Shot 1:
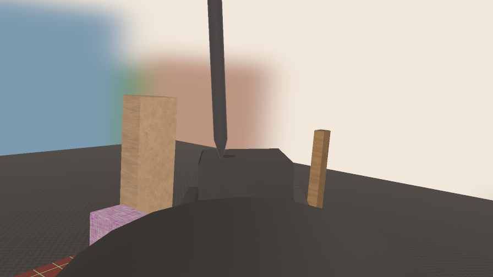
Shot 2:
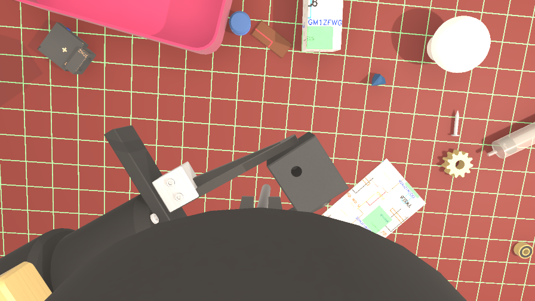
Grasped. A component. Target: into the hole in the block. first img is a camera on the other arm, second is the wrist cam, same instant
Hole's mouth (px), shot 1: (227, 156)
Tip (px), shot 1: (221, 159)
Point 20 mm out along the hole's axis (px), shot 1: (227, 94)
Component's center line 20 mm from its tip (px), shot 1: (218, 88)
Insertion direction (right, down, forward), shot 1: [0.00, 0.99, 0.13]
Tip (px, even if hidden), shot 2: (266, 185)
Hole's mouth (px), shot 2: (296, 171)
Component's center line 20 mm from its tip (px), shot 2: (264, 195)
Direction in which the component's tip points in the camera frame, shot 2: [0.04, -0.11, 0.99]
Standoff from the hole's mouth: 1.7 mm
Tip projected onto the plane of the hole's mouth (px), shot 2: (266, 185)
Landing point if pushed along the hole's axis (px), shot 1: (221, 165)
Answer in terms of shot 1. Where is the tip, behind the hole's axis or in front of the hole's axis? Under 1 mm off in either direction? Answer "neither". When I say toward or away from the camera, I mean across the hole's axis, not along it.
In front
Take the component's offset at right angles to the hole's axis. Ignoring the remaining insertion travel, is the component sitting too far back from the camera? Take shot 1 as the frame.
No.
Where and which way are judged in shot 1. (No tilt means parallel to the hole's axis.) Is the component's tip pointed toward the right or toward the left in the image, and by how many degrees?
Toward the right, 2°
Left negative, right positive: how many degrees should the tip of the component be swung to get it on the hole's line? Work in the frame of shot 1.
-2°
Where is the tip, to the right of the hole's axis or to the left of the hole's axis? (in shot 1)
Left
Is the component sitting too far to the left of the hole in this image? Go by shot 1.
Yes
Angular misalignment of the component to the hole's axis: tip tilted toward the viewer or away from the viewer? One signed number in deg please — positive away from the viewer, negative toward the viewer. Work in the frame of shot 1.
+2
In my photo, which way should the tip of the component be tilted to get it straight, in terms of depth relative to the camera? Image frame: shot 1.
Toward the camera
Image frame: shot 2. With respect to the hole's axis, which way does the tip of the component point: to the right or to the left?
Right
